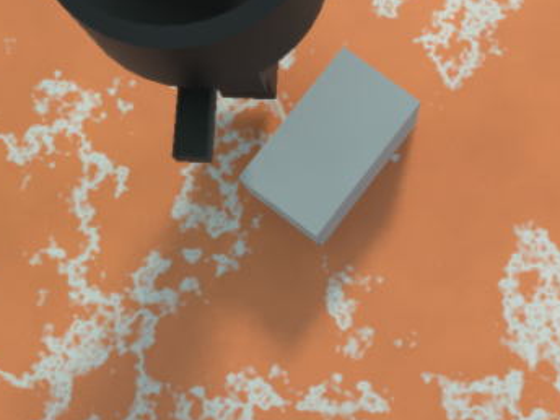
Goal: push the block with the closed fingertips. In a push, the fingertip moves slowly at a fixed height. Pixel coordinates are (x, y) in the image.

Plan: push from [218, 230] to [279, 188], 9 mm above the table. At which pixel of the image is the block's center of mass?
[332, 149]

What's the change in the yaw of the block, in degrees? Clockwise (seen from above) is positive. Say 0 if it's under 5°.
0
